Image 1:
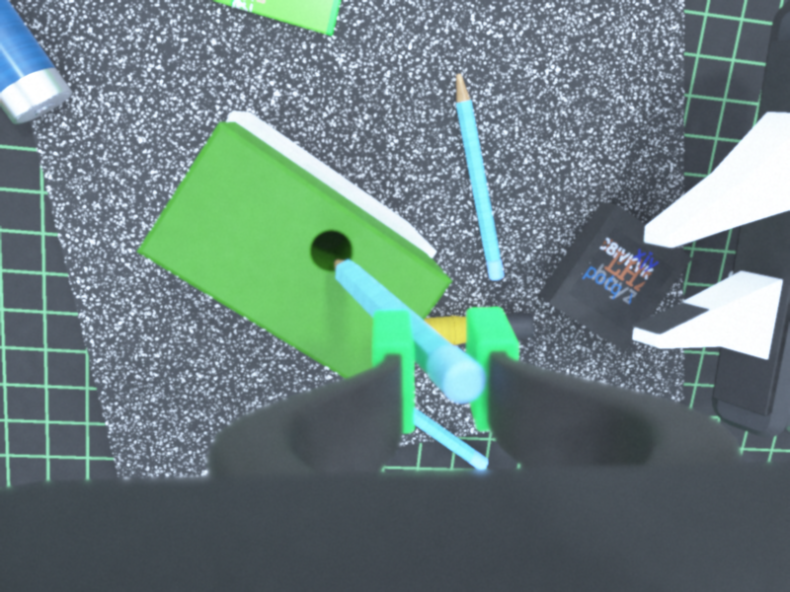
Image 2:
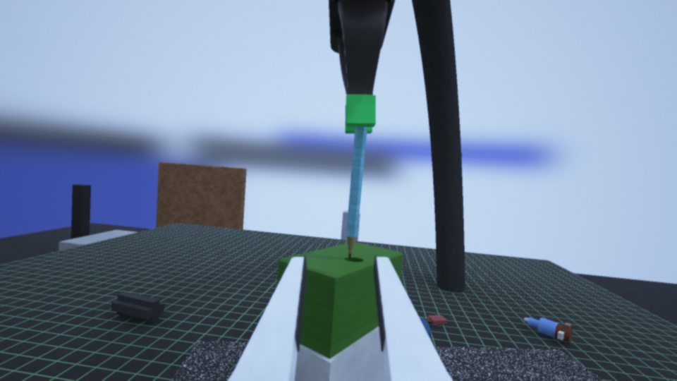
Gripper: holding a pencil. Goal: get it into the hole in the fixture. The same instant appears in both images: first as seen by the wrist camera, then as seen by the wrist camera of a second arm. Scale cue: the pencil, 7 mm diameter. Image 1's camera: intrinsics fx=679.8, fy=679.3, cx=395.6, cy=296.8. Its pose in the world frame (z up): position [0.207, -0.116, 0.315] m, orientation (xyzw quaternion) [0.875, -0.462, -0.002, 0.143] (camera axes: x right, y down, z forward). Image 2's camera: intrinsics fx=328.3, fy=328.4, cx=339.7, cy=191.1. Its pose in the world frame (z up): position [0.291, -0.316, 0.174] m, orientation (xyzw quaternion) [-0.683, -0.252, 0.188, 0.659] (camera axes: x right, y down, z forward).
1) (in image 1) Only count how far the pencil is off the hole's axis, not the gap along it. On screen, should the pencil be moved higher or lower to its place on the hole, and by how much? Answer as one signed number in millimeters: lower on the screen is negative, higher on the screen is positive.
+2.9 mm
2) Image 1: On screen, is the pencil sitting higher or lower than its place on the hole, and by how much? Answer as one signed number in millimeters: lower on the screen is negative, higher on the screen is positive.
-2.9 mm
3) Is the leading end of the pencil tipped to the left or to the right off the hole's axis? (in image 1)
Left
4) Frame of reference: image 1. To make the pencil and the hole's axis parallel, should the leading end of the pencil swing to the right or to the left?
Right
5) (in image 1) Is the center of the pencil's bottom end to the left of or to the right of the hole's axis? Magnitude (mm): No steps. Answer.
1.0 mm right
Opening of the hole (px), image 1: x=331, y=251
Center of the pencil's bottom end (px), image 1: x=335, y=261
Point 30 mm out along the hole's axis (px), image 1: x=335, y=273
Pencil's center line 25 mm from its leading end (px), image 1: x=355, y=279
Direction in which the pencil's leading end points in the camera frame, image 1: [-0.29, -0.24, 0.93]
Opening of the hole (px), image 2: x=354, y=259
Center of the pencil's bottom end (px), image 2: x=349, y=258
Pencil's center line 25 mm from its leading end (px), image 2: x=352, y=221
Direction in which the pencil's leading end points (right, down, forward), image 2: [-0.08, 0.97, 0.22]
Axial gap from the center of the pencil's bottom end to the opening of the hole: 0.2 mm
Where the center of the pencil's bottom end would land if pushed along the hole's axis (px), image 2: x=349, y=259
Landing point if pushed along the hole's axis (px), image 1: x=335, y=260
